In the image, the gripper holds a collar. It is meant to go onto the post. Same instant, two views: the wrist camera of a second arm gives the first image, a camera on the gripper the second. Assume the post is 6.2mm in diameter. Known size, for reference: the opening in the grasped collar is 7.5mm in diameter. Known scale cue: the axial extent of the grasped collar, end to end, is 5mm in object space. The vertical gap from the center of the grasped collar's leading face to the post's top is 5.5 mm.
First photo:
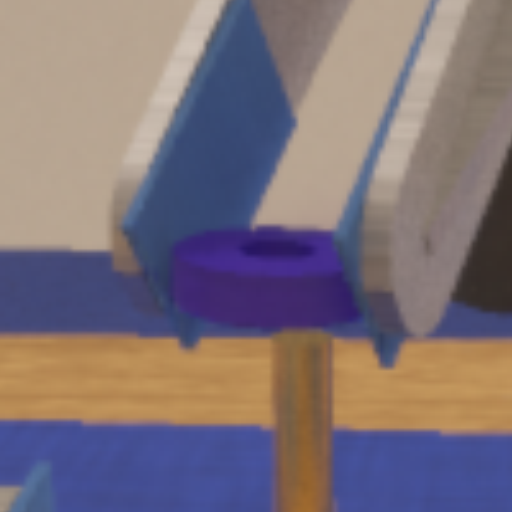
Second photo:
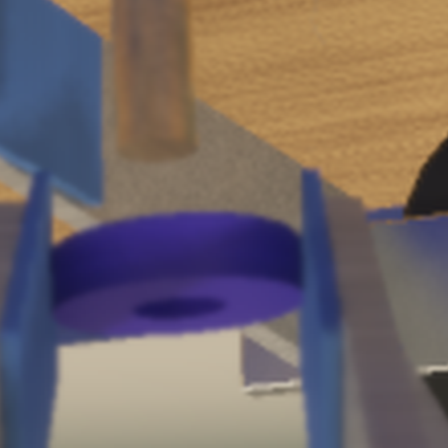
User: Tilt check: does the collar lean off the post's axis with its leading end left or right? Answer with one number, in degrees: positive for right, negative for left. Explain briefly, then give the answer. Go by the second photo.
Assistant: Leading end at (174, 245)
10 mm back along its center line: (183, 370)
If it were straight, that would be at (179, 371)
The difference has a component of 4.1 px right
At about 12.99 px/mm, that's 4.1 / 12.99 = 0.3 mm
Its rear end leans asin(0.3 / 10) = 2° that way, so its leading end points left
Answer: -2

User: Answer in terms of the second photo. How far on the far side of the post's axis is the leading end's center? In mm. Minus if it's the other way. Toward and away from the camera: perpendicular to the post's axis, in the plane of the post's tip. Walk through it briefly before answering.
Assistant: The second photo: leading end at (174, 245), post at (156, 150)
The first photo: leading end at (277, 301), post at (301, 337)
Let g be the gap along the axis, d the offset away from the second photo's camera, and s the offset to the right in the second photo
s ≈ 1.1 mm
In the second photo it looks 7.5 mm out along the axis: 0.96 g + 0.29 d = 7.5
In the first photo it looks 3.4 mm out along the axis: 0.96 g - 0.24 d - 0.12 s = 3.4
Solving: g = 5.6 mm, d = 7.5 mm
Answer: 7.5

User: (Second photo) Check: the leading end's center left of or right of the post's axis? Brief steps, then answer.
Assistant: Leading end at (174, 245), post at (156, 150)
Gap along the axis ≈ 5.5 mm
Pushed straight on, it lands at (172, 177)
Its miss has a component of 14.5 px right
Scale that way ≈ 12.96 px/mm
Offset = 14.5 / 12.96 = 1.1 mm
Answer: Right
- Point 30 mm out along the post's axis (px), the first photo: (296, 28)
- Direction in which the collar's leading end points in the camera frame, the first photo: [-0.04, 0.93, 0.36]
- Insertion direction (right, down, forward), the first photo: [0.00, 0.94, 0.35]
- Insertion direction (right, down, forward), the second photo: [-0.05, -0.96, 0.26]
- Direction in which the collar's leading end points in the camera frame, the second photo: [-0.08, -0.96, 0.26]
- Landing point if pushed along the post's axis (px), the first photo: (278, 357)

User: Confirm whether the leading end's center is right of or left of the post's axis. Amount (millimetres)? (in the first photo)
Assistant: Left, 2.3 mm
